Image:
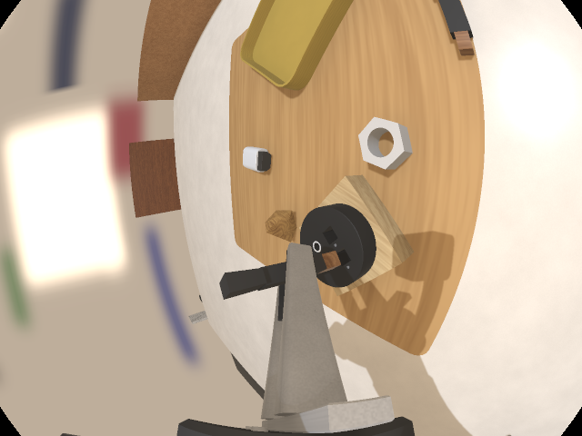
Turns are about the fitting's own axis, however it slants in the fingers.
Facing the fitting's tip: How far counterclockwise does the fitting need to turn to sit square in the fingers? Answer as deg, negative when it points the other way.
-26
